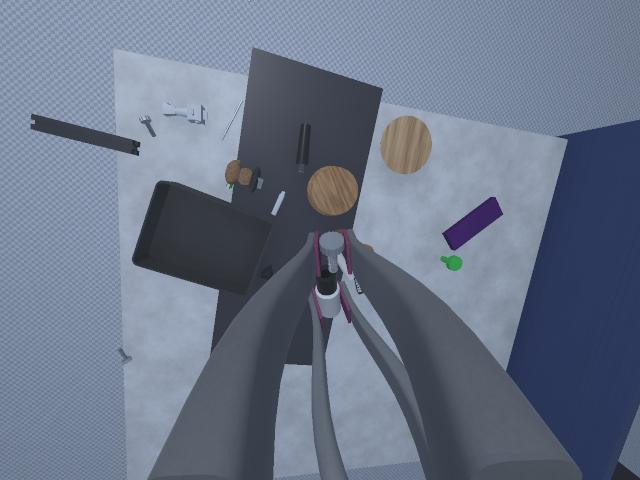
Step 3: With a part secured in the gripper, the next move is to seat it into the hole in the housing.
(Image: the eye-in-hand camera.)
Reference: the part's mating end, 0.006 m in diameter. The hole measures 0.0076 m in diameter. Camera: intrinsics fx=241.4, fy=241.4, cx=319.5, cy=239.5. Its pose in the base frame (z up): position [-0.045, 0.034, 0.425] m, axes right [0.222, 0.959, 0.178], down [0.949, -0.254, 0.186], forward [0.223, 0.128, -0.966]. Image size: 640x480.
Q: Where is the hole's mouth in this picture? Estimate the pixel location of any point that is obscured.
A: [325, 272]
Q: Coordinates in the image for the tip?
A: [333, 269]
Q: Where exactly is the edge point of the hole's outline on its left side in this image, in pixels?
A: [319, 273]
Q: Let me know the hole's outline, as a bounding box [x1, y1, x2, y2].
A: [319, 267, 331, 277]
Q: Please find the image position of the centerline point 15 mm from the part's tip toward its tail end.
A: [332, 254]
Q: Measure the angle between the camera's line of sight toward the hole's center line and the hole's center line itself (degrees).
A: 38.1°
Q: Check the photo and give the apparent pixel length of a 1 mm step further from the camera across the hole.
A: 1.2
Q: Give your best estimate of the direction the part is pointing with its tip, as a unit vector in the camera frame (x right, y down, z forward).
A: [0.07, 0.69, 0.72]
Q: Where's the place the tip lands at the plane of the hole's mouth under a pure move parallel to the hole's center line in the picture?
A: [333, 271]
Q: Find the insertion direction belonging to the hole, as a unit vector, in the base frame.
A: [0.85, 0.00, -0.52]
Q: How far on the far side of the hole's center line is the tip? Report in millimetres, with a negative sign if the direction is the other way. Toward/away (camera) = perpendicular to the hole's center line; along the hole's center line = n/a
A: 0.2
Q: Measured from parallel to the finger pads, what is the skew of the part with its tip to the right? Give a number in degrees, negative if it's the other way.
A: -1.3
